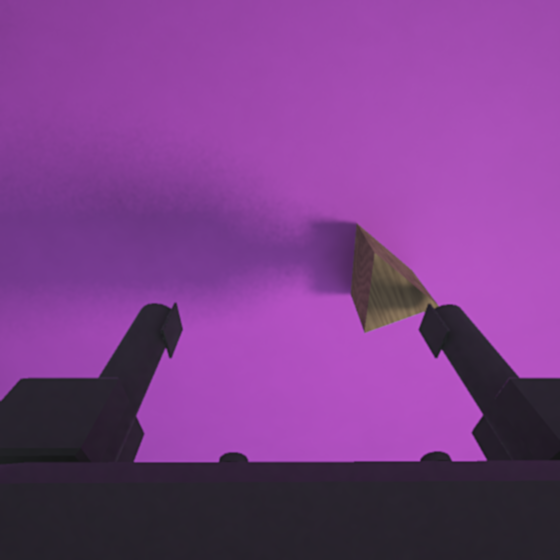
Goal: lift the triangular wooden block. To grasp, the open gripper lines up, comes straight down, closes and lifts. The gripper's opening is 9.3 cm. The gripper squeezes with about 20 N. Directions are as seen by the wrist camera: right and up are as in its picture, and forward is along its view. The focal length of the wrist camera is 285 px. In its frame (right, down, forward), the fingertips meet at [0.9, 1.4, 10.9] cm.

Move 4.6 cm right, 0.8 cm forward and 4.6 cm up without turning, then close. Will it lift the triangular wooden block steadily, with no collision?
No

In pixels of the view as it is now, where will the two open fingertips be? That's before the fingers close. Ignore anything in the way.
[299, 201] and [523, 203]

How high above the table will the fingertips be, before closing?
0.9 cm

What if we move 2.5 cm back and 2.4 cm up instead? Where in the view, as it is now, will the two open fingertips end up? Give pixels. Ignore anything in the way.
[150, 243] and [464, 245]

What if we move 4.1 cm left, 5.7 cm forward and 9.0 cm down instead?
[144, 458] and [303, 457]
